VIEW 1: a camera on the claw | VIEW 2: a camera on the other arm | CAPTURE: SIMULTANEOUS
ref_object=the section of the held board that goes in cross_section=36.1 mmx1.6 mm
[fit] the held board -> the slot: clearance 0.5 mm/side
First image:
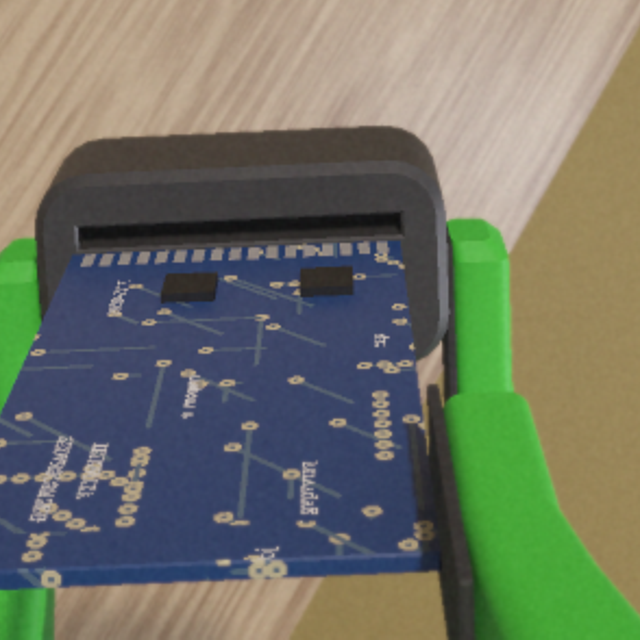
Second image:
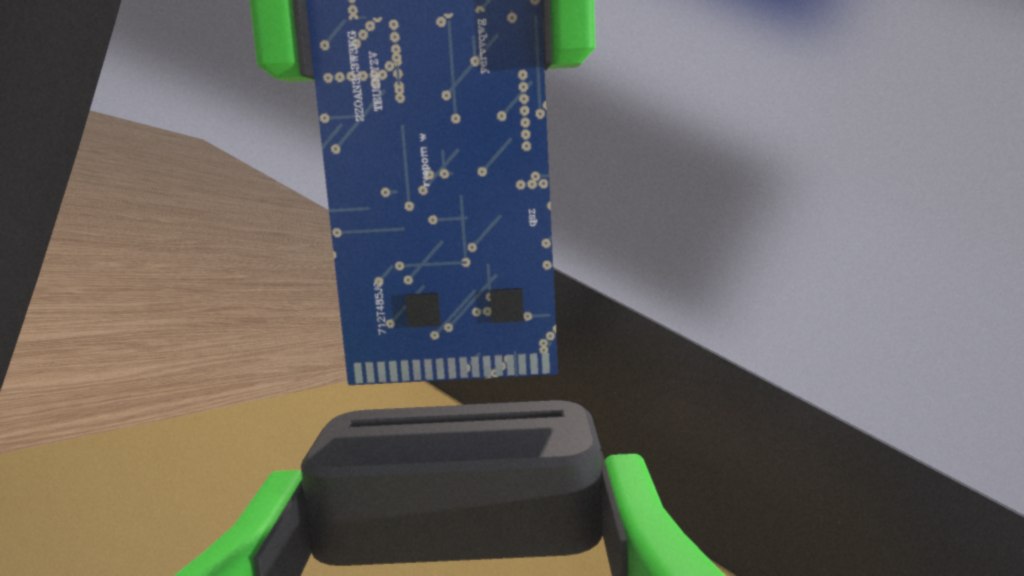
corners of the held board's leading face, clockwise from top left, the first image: (72, 254), (399, 239), (400, 253), (73, 267)
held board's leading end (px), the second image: (453, 378)
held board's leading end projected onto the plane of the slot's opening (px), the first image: (240, 231)
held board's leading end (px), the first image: (236, 253)
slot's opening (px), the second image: (455, 418)
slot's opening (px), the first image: (239, 232)
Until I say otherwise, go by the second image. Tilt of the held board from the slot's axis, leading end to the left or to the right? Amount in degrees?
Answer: 0 degrees
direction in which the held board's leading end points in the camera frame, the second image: [0.06, 0.98, 0.21]
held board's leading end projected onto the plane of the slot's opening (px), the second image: (455, 418)
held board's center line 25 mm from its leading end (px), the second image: (442, 234)
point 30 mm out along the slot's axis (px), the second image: (443, 248)
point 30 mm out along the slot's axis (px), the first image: (223, 337)
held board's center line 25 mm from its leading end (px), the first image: (221, 346)
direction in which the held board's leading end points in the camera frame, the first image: [0.00, -0.20, 0.98]
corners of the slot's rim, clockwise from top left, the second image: (351, 420), (561, 410), (562, 416), (347, 426)
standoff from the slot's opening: 7.2 mm
